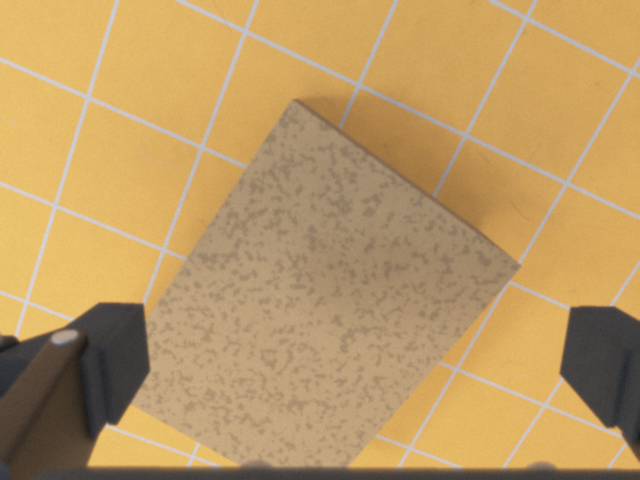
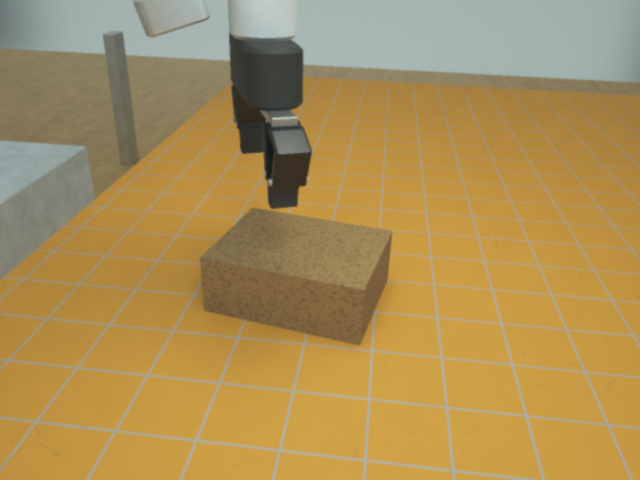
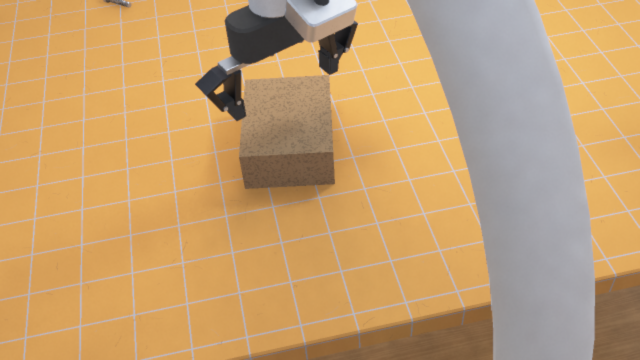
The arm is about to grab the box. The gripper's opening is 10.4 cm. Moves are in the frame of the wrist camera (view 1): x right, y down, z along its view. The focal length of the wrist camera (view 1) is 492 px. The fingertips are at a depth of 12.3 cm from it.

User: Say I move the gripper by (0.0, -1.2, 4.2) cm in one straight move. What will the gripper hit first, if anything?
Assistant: Nothing

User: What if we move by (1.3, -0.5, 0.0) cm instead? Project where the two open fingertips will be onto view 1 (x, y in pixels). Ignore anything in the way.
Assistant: (199, 319) and (614, 322)

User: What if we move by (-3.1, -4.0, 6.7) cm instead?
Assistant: (128, 199) and (398, 201)
